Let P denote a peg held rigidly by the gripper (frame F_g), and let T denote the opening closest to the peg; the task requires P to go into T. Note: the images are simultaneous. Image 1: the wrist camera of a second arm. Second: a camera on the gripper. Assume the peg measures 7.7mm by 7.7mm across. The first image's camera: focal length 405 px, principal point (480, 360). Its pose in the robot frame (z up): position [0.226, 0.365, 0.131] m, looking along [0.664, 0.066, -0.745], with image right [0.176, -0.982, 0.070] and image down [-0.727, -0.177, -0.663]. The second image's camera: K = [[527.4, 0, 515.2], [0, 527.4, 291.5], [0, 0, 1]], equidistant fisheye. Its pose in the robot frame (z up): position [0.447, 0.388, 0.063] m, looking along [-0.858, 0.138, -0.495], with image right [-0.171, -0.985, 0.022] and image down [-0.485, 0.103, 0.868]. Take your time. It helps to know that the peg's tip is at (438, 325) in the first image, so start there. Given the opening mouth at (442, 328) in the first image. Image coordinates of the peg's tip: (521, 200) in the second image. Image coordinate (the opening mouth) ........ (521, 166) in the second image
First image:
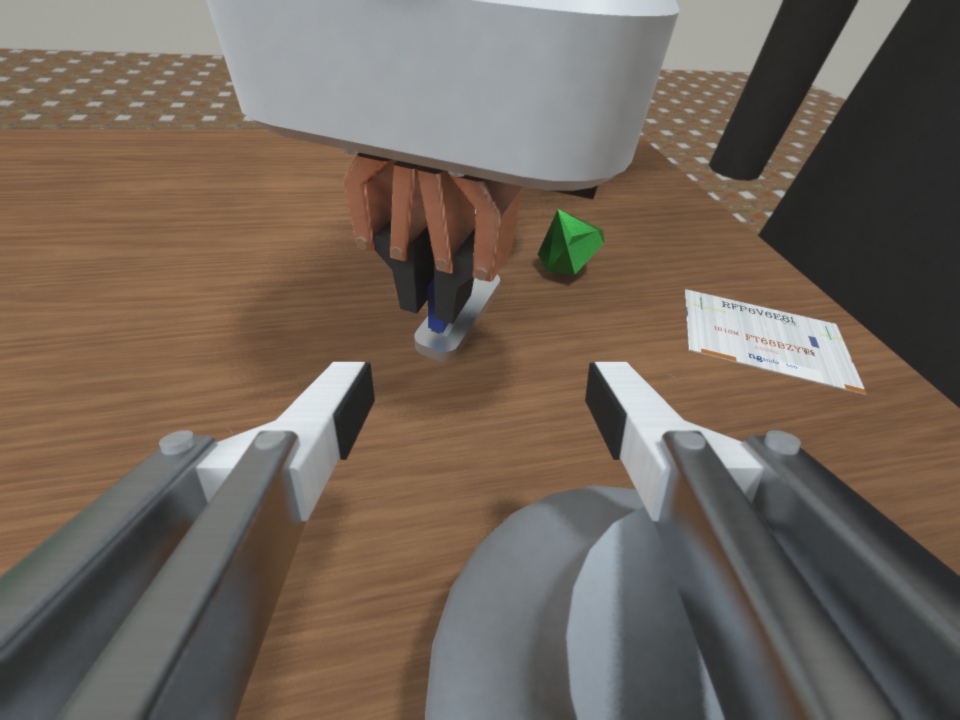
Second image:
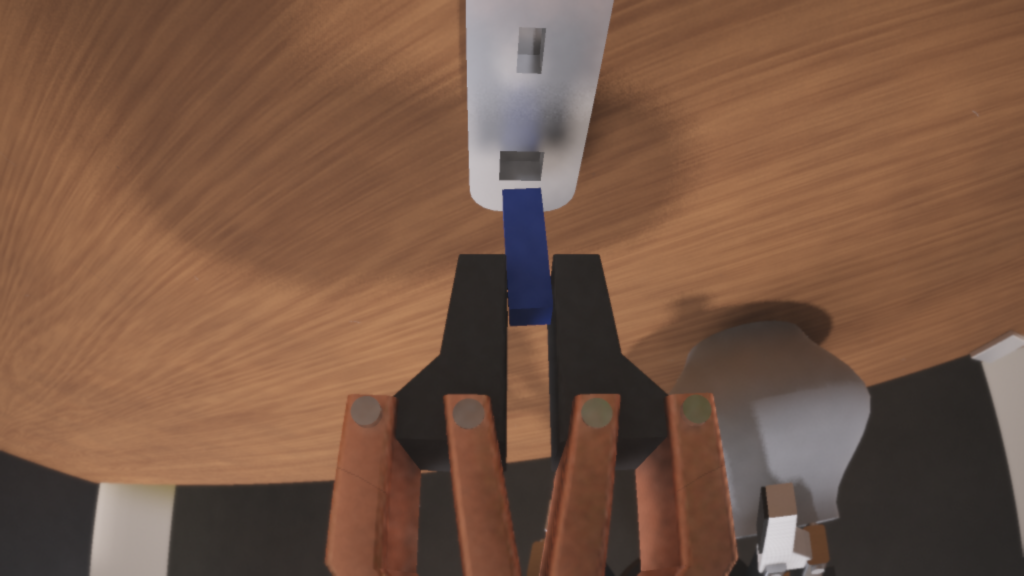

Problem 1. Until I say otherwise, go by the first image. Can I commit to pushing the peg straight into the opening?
Not yet. Swing the peg's tail end 4° away from the viewer, pivoting on its tip. Twist it 3° clockwise, as seen from its tail end. Move the peg 0.0017 m to the right and 0.0037 m away from the viewer. Then push it straight in.

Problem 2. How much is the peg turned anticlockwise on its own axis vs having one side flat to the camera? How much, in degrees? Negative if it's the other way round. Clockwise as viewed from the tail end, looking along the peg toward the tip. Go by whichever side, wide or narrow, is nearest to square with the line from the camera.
-23

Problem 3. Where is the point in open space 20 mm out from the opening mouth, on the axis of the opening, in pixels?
(442, 296)

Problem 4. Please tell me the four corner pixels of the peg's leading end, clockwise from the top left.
(434, 317), (449, 322), (443, 333), (428, 328)

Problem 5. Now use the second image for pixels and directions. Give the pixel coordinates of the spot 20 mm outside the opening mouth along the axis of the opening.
(524, 246)

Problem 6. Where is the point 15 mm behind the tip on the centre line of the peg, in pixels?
(526, 263)

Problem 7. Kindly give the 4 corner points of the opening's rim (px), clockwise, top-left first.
(500, 150), (544, 151), (540, 181), (498, 180)

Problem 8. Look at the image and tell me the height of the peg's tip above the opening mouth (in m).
0.0056

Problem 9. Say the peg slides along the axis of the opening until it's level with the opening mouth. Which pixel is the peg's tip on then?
(520, 179)

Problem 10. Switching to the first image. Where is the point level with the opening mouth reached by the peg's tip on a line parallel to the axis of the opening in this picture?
(438, 333)
